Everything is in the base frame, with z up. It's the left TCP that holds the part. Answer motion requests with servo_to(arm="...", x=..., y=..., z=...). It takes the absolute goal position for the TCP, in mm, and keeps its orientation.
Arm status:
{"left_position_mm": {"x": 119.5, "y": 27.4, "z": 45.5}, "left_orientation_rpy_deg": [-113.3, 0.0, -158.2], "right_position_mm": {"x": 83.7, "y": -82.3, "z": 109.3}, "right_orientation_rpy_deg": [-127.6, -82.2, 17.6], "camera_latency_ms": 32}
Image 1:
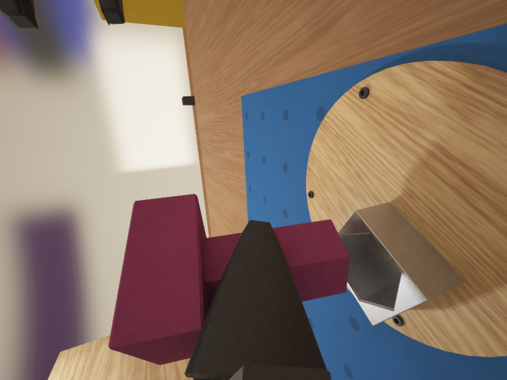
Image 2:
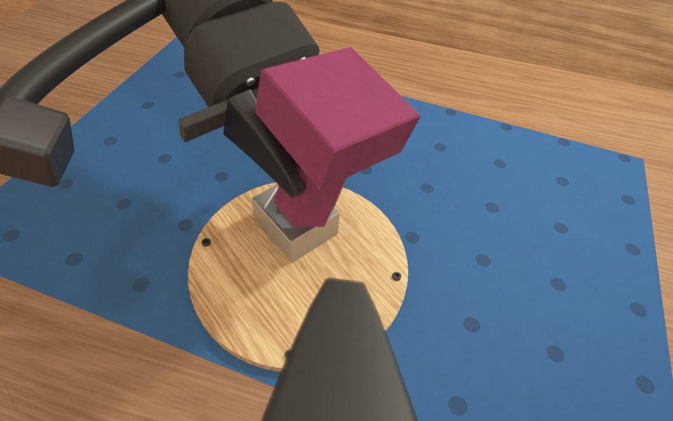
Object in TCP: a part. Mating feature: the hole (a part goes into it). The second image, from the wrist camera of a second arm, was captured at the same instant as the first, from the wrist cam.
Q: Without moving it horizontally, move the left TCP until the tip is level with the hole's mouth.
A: servo_to(arm="left", x=119.5, y=27.4, z=31.7)
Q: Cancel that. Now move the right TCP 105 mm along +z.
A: servo_to(arm="right", x=83.7, y=-82.3, z=214.3)
